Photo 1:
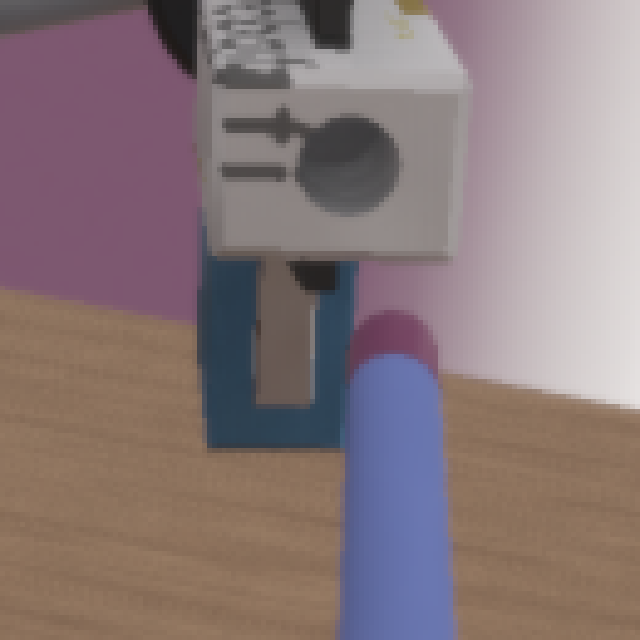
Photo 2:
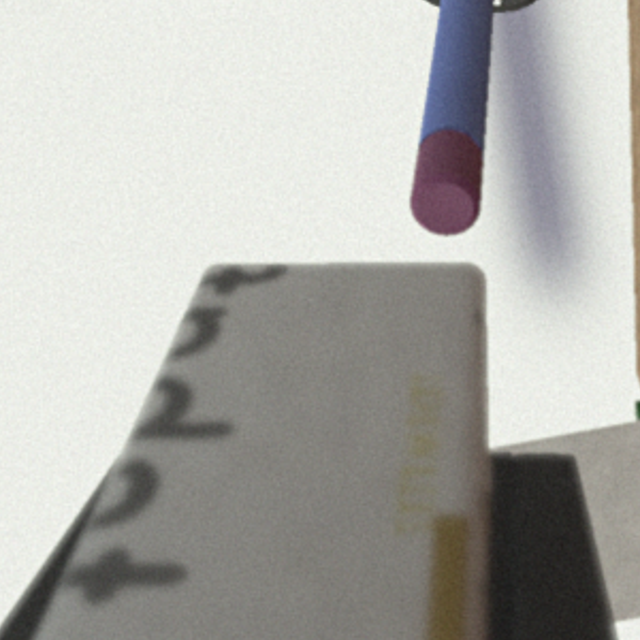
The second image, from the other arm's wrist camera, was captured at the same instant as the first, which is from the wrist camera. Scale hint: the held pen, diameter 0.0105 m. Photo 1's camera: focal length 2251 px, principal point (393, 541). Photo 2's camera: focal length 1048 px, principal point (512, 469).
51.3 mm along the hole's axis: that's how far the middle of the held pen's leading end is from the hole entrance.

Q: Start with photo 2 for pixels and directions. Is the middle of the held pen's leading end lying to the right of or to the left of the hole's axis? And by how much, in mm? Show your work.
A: Leading end at (444, 209), hole at (356, 412)
Gap along the axis ≈ 51.3 mm
Pushed straight in, it lands at (426, 416)
Its miss has a component of 69.9 px to the right
Scale that way ≈ 9.43 px/mm
Offset = 69.9 / 9.43 = 7.4 mm
Final answer: Right, 7.4 mm
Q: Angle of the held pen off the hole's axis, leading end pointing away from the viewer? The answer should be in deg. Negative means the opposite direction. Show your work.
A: Leading end at (444, 209)
50 mm back along its center line: (461, 60)
If it were straight, that would be at (455, 90)
The difference has a component of 30.9 px toward the viewer
At about 5.59 px/mm, that's 30.9 / 5.59 = 5.5 mm
Its back end leans asin(5.5 / 50) = 6° that way, so its leading end points away from the viewer
Final answer: 6
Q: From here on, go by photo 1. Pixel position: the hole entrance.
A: (349, 166)
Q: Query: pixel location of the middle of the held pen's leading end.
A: (392, 349)
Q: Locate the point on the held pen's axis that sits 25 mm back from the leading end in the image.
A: (394, 435)
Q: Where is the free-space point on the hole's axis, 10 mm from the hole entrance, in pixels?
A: (356, 187)
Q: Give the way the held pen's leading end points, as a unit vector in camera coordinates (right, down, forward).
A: [-0.01, -0.44, 0.90]
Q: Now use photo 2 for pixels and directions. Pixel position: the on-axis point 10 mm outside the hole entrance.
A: (365, 360)
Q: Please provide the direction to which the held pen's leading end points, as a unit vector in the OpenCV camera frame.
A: [-0.01, 0.71, -0.71]
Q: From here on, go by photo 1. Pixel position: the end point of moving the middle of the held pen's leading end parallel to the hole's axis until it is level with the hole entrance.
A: (350, 219)
